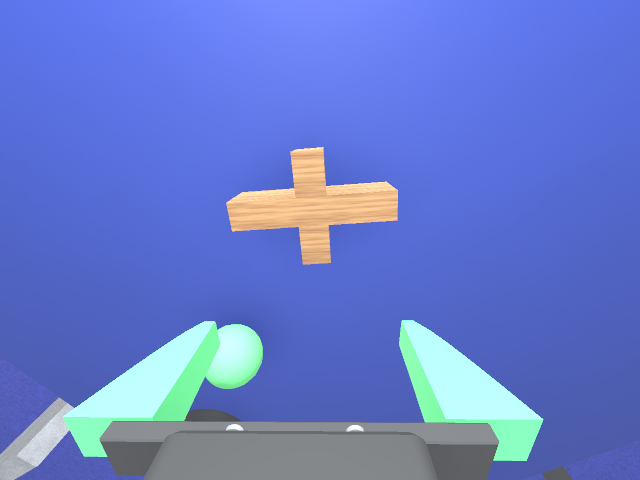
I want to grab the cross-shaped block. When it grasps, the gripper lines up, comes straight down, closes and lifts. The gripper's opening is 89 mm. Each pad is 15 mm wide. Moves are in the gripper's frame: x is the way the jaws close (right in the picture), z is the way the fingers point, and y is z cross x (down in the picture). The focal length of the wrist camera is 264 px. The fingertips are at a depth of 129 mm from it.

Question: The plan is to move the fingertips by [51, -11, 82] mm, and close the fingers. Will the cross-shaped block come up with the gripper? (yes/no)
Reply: no

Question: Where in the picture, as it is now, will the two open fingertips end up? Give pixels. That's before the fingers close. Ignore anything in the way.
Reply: [323, 247] and [441, 245]

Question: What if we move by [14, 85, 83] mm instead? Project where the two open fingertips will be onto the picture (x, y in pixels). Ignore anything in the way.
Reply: [283, 344] and [382, 344]

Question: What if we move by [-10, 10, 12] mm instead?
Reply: [210, 332] and [373, 332]

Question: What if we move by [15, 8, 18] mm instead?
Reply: [257, 323] and [417, 322]

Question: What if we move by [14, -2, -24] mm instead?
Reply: [229, 369] and [453, 369]

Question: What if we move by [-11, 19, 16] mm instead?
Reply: [215, 339] and [371, 339]

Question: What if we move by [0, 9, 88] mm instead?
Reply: [260, 267] and [370, 265]

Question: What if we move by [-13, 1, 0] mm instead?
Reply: [193, 335] and [373, 334]

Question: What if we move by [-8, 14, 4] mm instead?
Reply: [210, 348] and [379, 347]
